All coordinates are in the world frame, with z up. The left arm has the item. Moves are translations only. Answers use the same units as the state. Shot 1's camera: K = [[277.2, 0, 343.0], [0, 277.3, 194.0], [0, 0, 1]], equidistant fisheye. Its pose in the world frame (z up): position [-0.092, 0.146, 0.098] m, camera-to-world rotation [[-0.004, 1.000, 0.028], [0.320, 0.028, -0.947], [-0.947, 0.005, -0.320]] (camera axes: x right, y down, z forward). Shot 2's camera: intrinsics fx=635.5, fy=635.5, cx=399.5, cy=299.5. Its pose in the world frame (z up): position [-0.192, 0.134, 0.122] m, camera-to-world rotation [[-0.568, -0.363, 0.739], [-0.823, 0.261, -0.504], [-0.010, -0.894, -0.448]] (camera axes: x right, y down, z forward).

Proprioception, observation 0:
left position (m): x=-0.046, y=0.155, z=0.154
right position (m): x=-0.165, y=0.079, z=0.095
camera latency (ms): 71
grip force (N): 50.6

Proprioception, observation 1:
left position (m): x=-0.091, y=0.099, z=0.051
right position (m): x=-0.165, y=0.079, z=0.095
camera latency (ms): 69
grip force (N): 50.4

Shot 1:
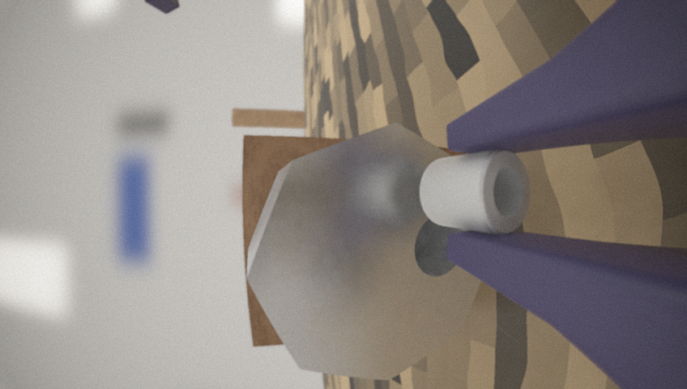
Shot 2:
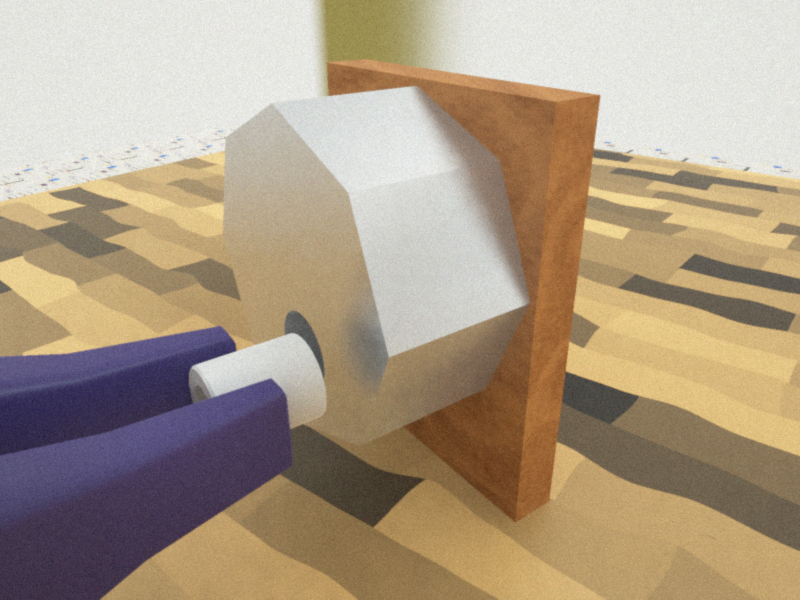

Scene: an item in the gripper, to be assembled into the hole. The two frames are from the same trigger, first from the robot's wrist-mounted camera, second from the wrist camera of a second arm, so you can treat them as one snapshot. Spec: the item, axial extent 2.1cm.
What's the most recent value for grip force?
50.4 N

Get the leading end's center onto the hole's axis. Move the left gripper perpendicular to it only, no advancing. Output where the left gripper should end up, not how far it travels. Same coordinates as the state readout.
x=-0.075, y=0.099, z=0.046
